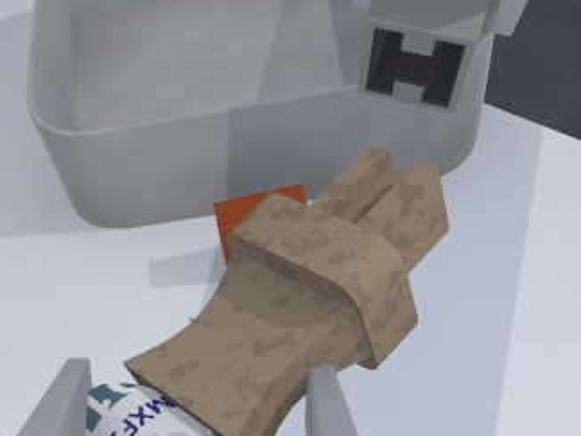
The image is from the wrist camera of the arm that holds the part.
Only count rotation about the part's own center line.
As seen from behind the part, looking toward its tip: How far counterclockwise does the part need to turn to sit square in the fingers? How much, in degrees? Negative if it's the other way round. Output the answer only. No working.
-24.0
